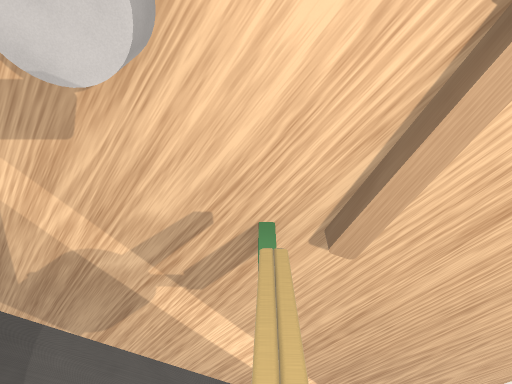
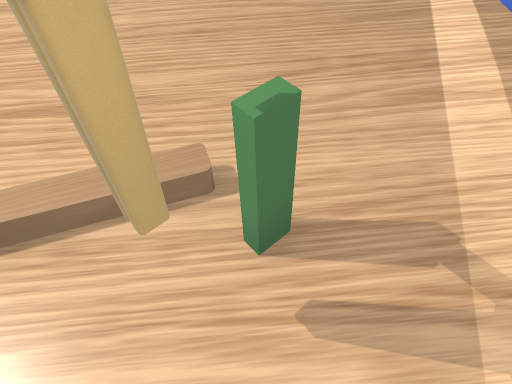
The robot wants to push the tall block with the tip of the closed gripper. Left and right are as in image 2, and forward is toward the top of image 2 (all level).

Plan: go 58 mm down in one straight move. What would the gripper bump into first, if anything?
Nothing
